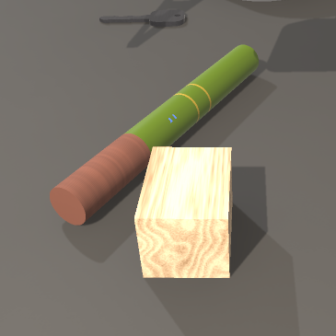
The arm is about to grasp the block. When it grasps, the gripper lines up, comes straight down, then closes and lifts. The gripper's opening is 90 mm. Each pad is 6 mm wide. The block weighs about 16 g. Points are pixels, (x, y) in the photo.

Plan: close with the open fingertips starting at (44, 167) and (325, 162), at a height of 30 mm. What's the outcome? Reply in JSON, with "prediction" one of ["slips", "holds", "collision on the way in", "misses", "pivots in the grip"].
{"prediction": "misses"}
